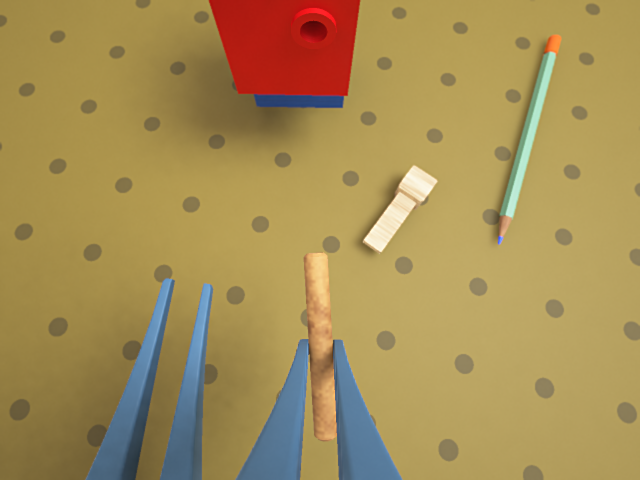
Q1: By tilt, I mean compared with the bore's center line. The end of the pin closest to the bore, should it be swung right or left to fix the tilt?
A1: It should be swung right.
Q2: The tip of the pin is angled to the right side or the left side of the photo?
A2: It is angled to the left side.
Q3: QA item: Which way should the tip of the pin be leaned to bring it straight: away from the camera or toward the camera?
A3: The tip should be leaned 15° away from the camera.
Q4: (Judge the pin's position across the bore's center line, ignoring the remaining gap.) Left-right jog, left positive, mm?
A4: 1.8 mm
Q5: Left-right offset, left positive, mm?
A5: -1.8 mm
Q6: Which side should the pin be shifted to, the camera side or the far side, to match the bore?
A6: The camera side, 2.5 mm.
